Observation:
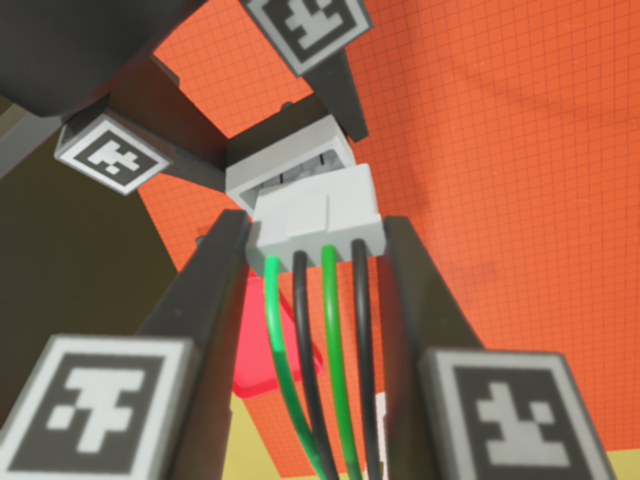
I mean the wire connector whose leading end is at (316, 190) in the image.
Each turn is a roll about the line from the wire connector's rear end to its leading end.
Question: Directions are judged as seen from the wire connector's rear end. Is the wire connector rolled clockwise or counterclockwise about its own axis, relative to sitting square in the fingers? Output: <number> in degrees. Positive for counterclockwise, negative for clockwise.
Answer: 19.0

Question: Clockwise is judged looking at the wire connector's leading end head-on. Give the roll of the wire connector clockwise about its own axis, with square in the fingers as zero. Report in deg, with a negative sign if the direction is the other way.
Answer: 19.0
